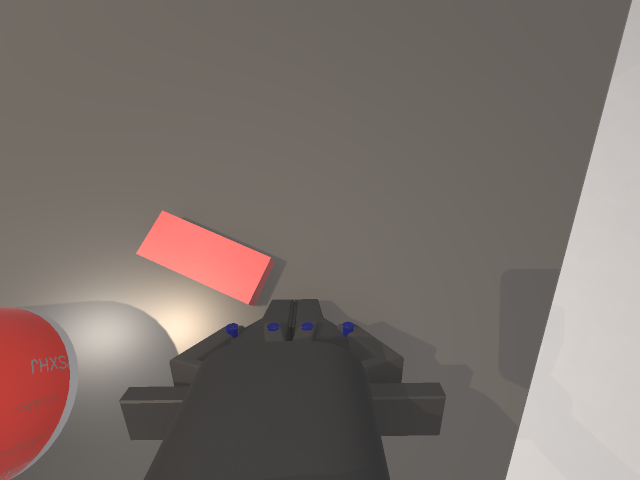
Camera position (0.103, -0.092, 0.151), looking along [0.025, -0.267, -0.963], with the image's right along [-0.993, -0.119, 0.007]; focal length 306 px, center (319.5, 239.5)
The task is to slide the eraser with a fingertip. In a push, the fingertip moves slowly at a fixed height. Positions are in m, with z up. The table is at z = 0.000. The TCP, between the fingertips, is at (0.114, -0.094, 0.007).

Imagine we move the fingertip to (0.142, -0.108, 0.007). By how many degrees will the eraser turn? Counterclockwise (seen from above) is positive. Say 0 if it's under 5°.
0

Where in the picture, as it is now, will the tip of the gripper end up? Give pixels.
(239, 280)

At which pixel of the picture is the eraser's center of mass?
(208, 258)

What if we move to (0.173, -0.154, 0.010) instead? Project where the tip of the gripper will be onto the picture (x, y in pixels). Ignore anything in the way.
(194, 181)
